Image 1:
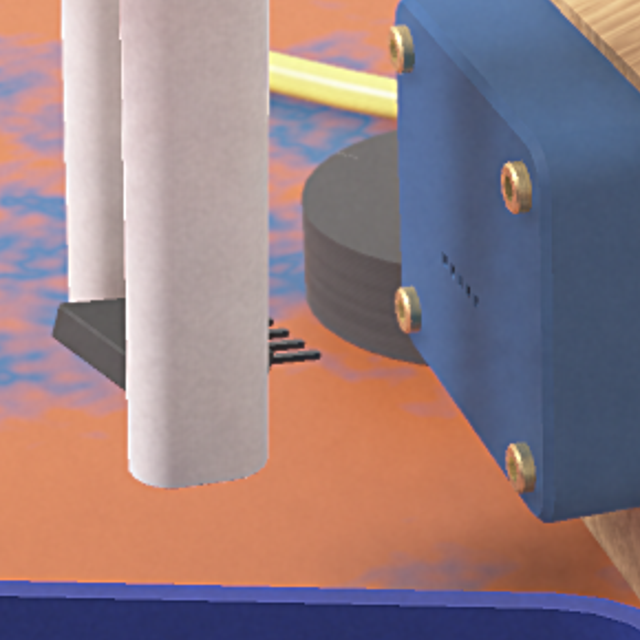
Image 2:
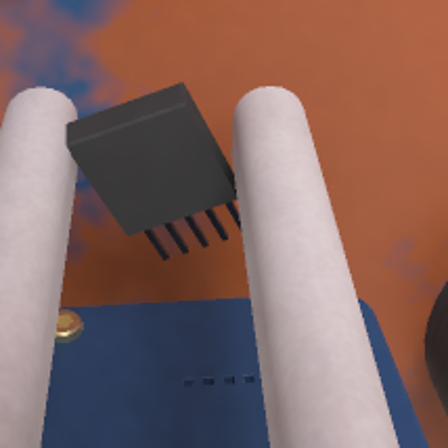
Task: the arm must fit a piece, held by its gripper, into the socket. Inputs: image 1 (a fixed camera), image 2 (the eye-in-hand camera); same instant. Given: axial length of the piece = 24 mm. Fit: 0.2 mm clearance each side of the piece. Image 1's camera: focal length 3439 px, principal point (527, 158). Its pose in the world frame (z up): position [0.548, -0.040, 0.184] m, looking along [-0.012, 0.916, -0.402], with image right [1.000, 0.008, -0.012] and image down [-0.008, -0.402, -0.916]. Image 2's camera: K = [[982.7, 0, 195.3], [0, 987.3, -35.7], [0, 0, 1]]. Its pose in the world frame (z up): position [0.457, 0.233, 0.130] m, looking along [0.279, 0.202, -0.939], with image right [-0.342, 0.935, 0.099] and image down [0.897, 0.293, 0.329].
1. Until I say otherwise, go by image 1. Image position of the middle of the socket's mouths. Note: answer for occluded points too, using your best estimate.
(460, 280)
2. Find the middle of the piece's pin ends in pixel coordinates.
(286, 332)
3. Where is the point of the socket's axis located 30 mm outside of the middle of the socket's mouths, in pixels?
(173, 326)
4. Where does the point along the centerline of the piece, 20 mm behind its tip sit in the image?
(129, 347)
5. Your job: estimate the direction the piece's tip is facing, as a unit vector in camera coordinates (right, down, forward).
[0.70, -0.03, 0.71]
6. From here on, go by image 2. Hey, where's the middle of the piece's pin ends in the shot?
(205, 244)
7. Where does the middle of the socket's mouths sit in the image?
(228, 379)
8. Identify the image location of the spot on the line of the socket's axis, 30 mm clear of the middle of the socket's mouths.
(234, 168)
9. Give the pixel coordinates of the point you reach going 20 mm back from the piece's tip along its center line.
(139, 138)
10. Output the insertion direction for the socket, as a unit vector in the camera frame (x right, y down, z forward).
[-0.01, 0.94, 0.33]
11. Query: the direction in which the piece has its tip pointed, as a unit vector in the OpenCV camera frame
[0.36, 0.73, 0.58]
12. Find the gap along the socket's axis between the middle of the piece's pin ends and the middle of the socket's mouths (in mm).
19.2 mm
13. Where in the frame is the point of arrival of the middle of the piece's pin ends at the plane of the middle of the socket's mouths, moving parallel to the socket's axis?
(203, 374)
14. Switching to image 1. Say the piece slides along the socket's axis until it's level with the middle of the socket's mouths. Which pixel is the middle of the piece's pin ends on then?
(469, 303)
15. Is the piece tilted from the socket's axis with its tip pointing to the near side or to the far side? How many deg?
Far side, 29°
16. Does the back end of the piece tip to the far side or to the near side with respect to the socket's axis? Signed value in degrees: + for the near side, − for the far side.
29
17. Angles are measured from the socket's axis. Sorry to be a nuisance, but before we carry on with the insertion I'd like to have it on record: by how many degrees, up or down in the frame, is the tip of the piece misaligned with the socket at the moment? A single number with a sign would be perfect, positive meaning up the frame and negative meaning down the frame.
-3°
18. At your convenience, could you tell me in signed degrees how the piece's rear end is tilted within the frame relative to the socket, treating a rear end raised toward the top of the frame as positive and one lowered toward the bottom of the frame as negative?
+3°
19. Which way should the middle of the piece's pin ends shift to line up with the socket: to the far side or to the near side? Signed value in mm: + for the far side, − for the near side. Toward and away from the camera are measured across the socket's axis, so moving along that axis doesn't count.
2.3
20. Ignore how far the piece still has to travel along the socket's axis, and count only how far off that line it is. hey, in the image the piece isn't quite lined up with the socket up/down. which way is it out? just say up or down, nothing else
down
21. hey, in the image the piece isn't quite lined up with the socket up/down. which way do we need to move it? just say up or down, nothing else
up
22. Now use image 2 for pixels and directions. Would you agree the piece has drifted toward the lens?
No
